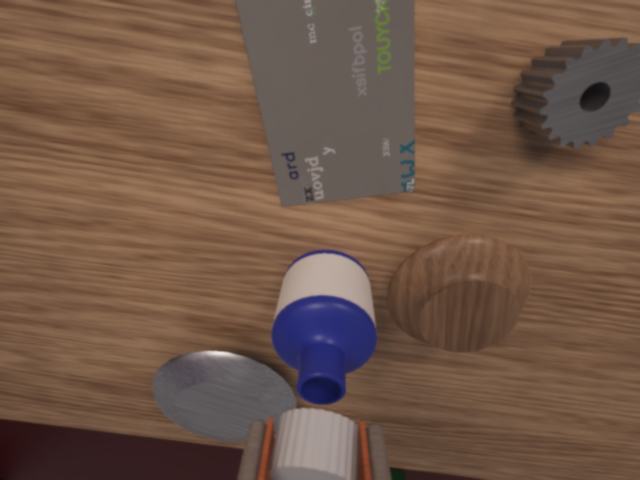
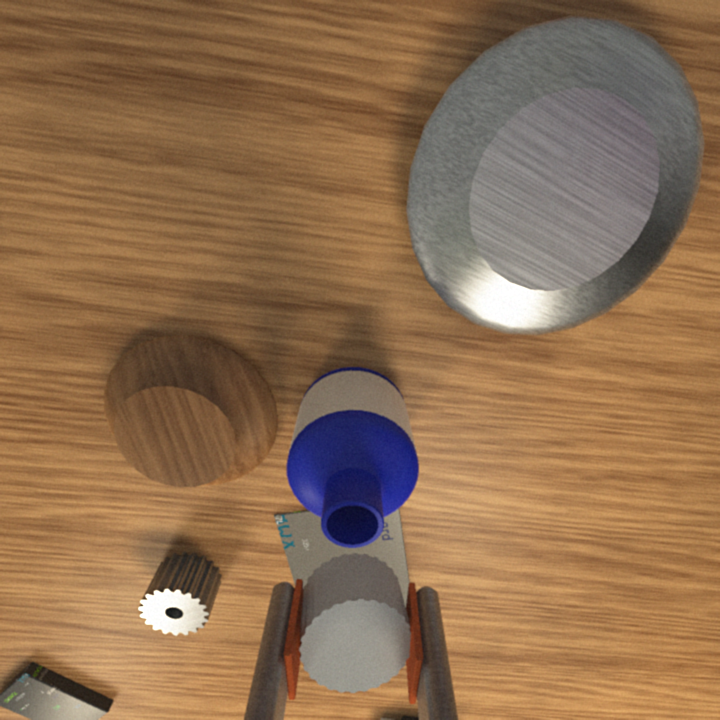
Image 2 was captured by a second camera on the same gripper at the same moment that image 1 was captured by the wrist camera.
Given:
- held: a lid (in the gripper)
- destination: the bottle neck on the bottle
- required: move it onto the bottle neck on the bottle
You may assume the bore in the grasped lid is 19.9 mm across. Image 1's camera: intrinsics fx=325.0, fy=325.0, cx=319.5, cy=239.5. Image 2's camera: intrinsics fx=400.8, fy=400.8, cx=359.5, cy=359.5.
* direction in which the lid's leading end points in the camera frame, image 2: [-0.10, -0.22, 0.97]

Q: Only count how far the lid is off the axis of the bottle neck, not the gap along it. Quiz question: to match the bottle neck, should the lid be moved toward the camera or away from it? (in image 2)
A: Toward it

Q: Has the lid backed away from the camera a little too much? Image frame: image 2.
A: Yes
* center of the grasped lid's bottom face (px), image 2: (351, 595)
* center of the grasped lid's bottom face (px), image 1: (319, 426)
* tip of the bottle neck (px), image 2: (352, 525)

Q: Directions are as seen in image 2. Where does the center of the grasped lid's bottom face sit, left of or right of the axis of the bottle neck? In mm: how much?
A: 0.1 mm left
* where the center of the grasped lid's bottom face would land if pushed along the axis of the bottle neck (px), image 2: (352, 542)

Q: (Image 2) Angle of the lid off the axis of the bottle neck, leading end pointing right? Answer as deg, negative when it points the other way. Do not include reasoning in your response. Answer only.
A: -5

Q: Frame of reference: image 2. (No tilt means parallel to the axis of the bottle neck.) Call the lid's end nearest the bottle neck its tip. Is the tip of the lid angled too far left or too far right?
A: Too far left
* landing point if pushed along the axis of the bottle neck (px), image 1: (321, 378)
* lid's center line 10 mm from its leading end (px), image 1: (314, 463)
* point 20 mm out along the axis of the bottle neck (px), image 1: (318, 448)
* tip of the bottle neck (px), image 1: (321, 390)

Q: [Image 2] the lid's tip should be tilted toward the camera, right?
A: yes
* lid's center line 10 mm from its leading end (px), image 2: (355, 630)

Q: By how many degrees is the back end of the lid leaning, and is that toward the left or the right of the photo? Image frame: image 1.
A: 5°, toward the left.

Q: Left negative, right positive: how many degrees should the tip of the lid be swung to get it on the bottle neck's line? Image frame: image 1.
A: -5°

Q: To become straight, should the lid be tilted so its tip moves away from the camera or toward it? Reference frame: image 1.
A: It should be tilted so its tip moves away from the camera.

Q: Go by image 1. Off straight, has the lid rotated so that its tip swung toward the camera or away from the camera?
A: Toward the camera
